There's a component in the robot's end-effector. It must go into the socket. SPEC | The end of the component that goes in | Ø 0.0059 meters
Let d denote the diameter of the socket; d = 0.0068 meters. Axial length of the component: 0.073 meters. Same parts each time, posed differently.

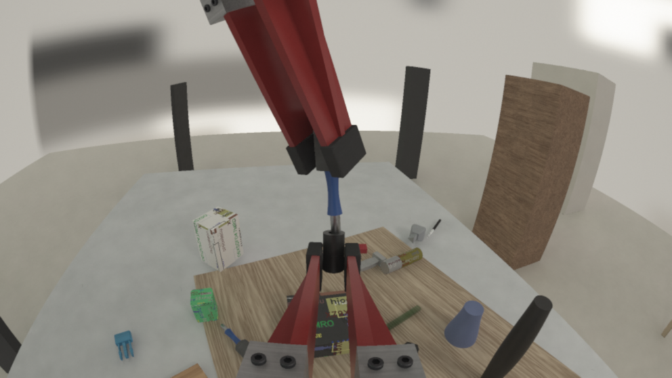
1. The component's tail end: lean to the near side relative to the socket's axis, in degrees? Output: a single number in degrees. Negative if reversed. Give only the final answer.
6
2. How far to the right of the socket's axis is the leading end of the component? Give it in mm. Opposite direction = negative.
1
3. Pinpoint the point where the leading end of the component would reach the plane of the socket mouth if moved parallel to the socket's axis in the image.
(336, 233)

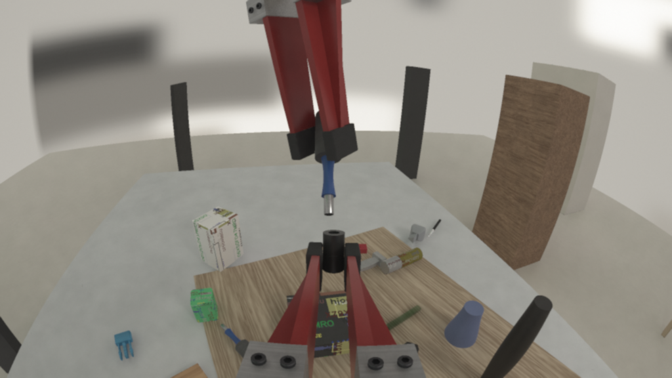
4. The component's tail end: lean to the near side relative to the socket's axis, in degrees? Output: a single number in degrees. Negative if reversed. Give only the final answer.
-29
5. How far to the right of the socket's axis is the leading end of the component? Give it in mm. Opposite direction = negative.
-3
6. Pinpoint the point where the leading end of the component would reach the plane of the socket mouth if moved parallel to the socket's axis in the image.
(328, 231)

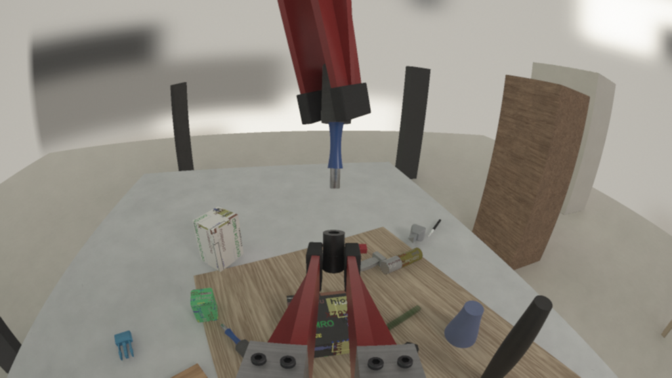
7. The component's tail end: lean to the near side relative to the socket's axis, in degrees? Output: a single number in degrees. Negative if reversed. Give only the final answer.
0
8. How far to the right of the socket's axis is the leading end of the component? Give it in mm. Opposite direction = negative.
0
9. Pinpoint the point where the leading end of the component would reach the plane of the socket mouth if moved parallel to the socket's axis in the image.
(333, 232)

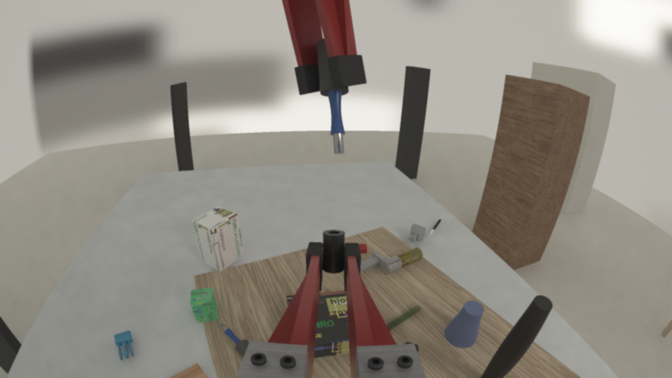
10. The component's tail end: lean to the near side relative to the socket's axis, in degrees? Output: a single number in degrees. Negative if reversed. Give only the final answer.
-6
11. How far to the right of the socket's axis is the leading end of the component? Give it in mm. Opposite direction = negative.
2
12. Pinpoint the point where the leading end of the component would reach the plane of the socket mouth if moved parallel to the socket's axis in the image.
(337, 231)

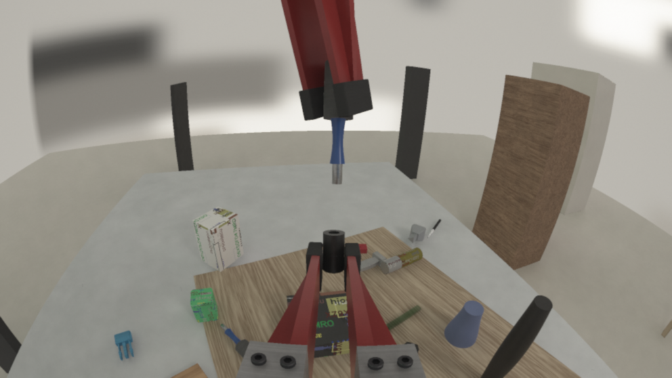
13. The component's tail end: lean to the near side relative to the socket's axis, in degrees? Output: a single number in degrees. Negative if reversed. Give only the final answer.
0
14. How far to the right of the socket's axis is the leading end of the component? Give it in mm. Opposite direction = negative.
1
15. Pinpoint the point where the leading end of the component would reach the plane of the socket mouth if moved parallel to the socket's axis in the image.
(335, 232)

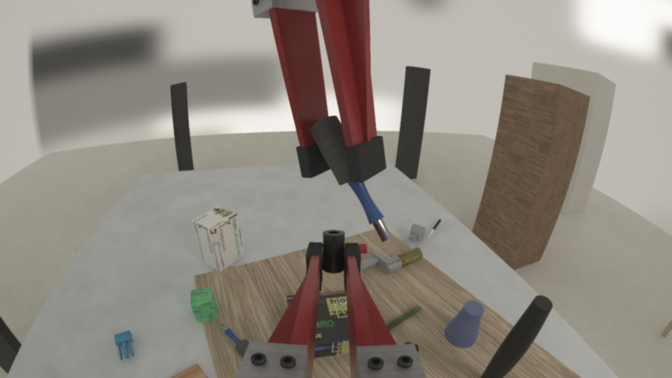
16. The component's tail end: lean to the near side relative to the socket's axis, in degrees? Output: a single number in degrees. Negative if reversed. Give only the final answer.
-10
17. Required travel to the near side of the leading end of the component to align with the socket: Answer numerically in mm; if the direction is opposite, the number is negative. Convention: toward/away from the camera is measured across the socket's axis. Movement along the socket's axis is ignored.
-17
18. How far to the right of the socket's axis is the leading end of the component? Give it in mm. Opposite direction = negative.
30
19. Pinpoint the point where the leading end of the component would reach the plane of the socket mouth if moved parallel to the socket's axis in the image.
(386, 242)

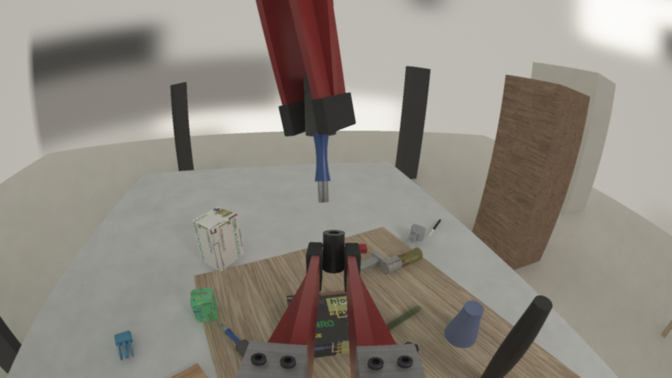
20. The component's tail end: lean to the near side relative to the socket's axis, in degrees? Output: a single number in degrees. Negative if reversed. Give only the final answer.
-4
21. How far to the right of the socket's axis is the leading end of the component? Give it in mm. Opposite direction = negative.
-6
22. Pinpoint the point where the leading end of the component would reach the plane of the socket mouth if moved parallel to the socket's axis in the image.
(323, 235)

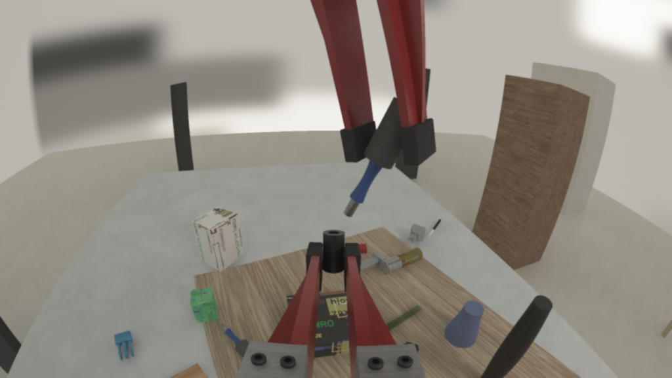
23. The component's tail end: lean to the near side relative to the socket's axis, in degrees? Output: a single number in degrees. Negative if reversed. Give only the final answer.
20
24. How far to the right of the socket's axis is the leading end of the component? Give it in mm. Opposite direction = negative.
8
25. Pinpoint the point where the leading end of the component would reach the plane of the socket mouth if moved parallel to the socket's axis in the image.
(347, 231)
